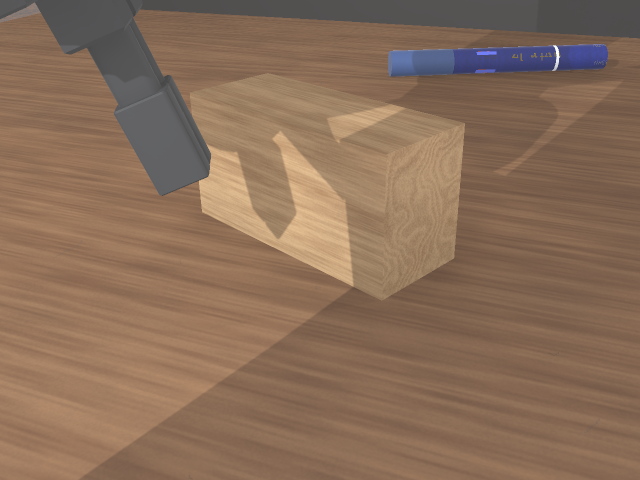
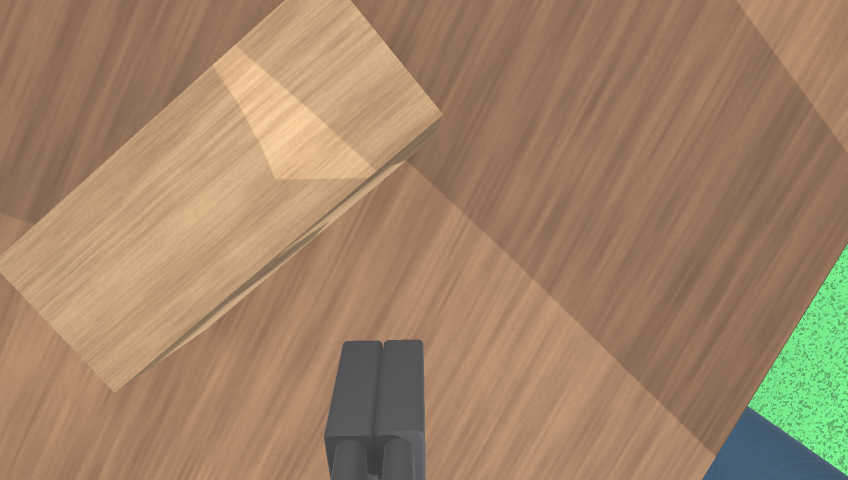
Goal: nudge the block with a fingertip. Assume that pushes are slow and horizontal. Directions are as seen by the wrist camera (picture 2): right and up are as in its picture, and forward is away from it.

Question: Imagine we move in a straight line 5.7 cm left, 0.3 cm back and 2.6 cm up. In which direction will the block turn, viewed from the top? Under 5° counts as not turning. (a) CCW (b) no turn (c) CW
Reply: c
